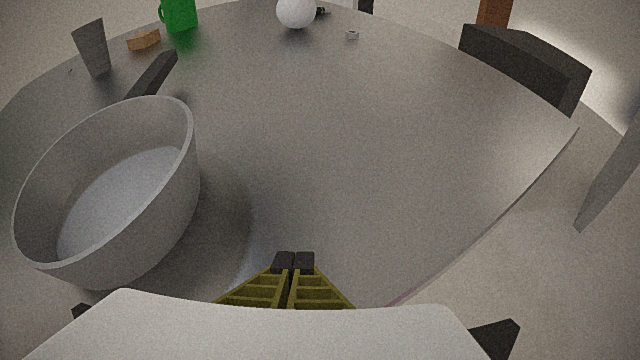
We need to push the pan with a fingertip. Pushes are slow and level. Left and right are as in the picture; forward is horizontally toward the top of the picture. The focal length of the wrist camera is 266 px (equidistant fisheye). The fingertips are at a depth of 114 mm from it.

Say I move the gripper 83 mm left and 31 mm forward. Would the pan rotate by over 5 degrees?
No
